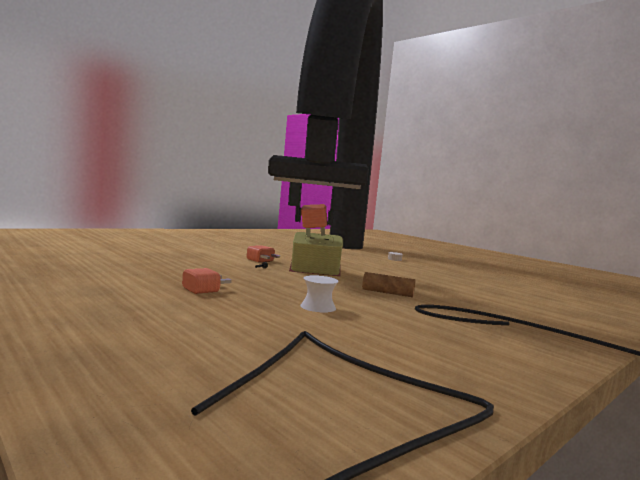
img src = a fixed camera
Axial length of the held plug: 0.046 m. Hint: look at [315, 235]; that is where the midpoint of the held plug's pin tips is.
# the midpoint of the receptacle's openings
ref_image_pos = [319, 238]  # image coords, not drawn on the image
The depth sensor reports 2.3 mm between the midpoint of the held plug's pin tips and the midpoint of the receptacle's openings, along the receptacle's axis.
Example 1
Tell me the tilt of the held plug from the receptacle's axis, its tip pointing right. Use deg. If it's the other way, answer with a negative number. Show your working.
Tip at [315, 235]
30 mm back along its center line: [314, 216]
If it were straight, that would be at [317, 216]
The difference has a component of 3.2 px left
At about 0.67 px/mm, that's 3.2 / 0.67 = 4.8 mm
Its tail end leans asin(4.8 / 30) = 9° that way, so its tip points right
So: 9
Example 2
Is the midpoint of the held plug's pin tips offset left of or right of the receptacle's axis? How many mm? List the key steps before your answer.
Tip at [315, 235], receptacle at [319, 238]
Gap along the axis ≈ 2.3 mm
Pushed straight in, it lands at [315, 237]
Its miss has a component of 3.9 px left
Scale that way ≈ 0.67 px/mm
Offset = 3.9 / 0.67 = 5.8 mm
So: left, 5.8 mm
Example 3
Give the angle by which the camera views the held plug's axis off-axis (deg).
70°
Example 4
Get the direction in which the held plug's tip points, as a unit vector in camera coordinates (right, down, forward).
[0.07, 0.93, 0.36]
